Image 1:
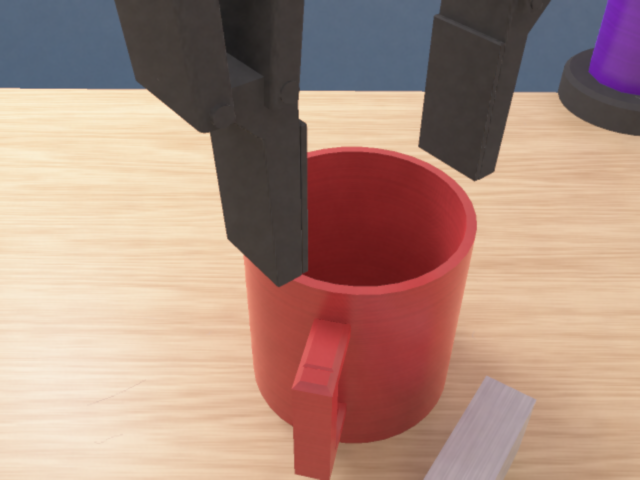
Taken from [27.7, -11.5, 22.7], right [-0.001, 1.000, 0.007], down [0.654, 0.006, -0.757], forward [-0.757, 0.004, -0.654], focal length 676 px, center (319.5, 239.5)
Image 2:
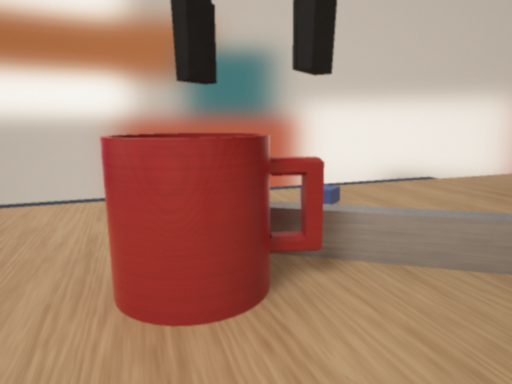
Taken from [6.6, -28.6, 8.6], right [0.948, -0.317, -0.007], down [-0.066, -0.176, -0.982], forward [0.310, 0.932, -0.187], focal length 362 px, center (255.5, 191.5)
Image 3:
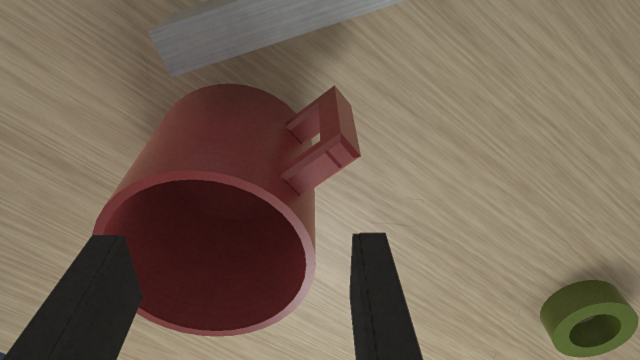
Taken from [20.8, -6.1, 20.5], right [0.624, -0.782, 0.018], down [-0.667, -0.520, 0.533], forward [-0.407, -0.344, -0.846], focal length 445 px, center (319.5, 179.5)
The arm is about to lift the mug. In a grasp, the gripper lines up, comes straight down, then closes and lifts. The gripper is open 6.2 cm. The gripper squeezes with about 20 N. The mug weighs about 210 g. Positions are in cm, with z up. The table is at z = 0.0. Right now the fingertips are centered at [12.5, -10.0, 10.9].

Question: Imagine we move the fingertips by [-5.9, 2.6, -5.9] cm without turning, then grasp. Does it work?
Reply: Yes.

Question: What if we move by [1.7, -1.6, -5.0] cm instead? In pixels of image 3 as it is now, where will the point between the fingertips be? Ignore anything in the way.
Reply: [319, 167]

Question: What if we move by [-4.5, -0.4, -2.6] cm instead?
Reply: [195, 290]

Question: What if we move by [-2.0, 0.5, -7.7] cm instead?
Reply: [232, 167]

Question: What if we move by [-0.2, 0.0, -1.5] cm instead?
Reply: [245, 237]
